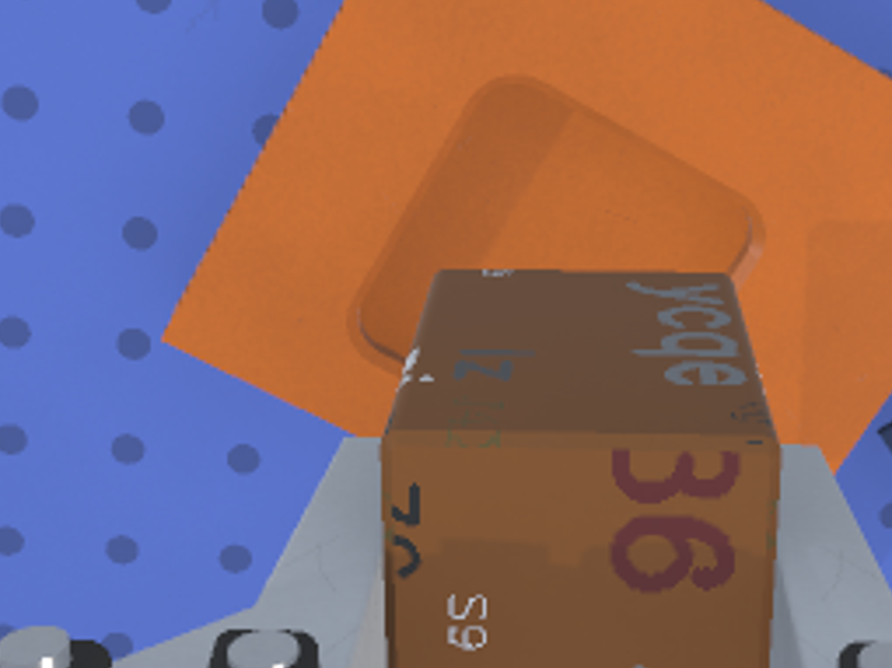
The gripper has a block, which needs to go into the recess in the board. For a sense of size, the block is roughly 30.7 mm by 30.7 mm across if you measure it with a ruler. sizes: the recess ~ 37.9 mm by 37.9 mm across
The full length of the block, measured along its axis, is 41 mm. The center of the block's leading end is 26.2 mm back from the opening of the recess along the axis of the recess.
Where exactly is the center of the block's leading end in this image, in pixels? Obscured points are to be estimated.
(581, 406)
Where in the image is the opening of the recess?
(556, 280)
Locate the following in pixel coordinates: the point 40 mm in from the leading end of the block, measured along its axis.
(578, 611)
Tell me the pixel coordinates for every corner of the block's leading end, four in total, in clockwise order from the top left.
(442, 274), (724, 278), (712, 531), (446, 526)
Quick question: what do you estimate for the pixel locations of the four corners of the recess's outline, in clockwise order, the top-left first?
(499, 69), (770, 223), (608, 471), (342, 338)
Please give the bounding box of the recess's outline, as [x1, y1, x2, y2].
[342, 69, 770, 471]
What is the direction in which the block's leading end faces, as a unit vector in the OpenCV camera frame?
[0.02, -0.30, 0.95]
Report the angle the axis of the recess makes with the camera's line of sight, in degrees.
20°
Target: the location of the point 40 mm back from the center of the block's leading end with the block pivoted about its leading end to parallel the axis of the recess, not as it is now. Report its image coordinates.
(631, 618)
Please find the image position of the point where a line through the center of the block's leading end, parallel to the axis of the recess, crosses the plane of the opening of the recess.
(559, 316)
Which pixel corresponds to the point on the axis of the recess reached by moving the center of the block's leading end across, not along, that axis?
(577, 365)
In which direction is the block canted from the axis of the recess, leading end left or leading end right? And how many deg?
right, 6°
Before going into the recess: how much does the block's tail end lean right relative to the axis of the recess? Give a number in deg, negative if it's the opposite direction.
-6
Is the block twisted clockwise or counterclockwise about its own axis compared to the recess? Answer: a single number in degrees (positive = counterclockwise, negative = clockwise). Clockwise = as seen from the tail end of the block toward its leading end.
+30
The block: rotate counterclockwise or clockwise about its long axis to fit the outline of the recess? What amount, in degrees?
clockwise, 30°
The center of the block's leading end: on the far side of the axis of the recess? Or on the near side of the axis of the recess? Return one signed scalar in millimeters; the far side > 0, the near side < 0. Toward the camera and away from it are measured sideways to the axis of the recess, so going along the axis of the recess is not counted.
+5
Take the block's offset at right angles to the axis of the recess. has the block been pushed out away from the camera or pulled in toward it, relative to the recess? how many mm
pushed out away from the camera, 5 mm
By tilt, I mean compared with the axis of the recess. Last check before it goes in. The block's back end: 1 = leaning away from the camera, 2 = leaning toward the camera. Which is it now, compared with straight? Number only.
2
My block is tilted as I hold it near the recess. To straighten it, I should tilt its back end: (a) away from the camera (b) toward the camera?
a
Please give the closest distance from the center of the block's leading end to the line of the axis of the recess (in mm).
5 mm
